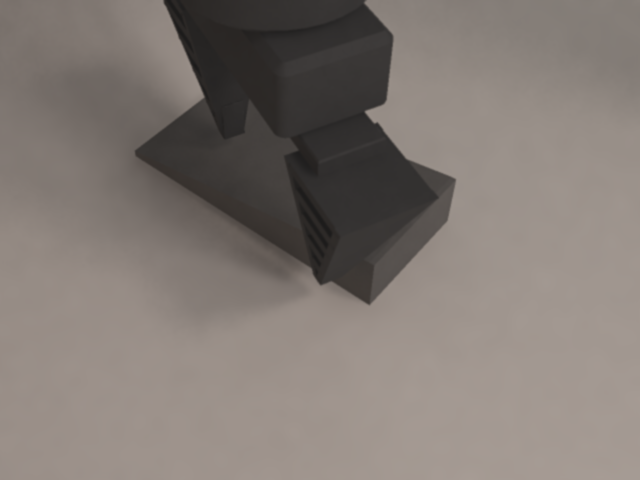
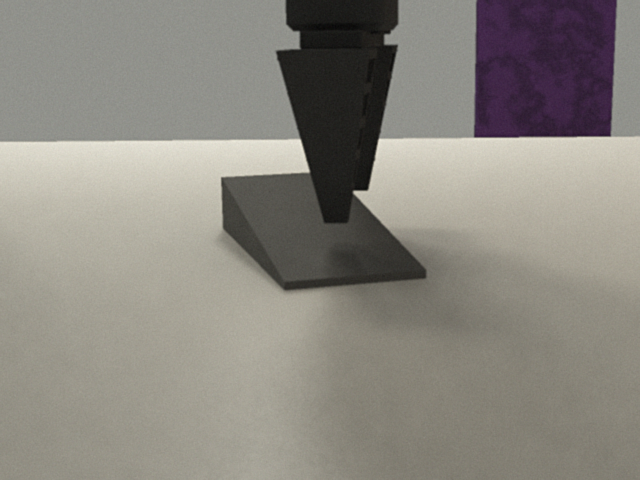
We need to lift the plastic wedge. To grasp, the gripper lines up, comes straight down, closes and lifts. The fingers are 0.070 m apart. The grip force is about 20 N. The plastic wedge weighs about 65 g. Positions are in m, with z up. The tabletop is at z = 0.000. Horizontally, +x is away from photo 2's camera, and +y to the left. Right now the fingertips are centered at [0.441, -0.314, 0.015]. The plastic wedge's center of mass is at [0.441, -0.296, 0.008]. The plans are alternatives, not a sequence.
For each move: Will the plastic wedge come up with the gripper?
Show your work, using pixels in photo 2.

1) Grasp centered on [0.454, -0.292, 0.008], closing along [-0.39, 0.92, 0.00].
Open fingertips: [212, 223] and [371, 209]
Their height above the table: 0.008 m
Way in: clear.
The fingers overlap it by 0.011 m from their tips.
Width at the pads: 0.050 m
Once gripped, the pads press on it about 5° from head-on.
Weight: about 65 g
Center of mass: [302, 224], 0.014 m horizontally from the middle of where it's gripped
The pads can hold that.
Answer: Yes

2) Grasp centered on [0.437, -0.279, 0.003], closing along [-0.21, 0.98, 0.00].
Open fingertips: [170, 243] and [345, 233]
Their height above the table: 0.003 m
Way in: a finger hits the plastic wedge at [343, 201].
Answer: No

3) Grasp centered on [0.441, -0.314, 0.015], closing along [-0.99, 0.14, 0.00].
Open fingertips: [337, 220] and [358, 190]
Their height above the table: 0.015 m
Way in: clear.
The fingers overlap it by 0.003 m from their tips.
They meet a corner or a slope.
That's too steep for friction to hold.
Answer: No

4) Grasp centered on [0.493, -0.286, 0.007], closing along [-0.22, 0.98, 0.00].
Open fingertips: [205, 209] and [358, 201]
Their height above the table: 0.007 m
Way in: clear.
Between the pads: nothing. They close 0.005 m to the side of it.
Answer: No

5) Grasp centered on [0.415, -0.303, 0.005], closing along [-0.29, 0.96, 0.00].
Open fingertips: [228, 250] and [408, 236]
Their height above the table: 0.005 m
Way in: clear.
The fingers overlap it by 0.006 m from their tips.
Width at the pads: 0.049 m
Once gripped, the pads press on it head-on.
Weight: about 65 g
Center of mass: [302, 224], 0.027 m horizontally from the middle of where it's gripped
The pads can hold that.
Answer: Yes
